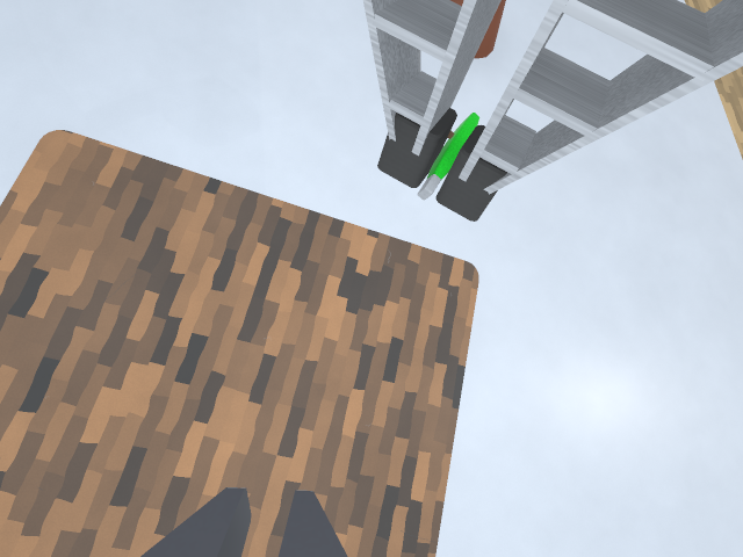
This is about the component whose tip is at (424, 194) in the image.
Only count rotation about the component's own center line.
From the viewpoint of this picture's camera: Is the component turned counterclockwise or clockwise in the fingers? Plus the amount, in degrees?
Clockwise, 18°
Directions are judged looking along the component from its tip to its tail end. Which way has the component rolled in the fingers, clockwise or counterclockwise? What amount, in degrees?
Clockwise, 18°
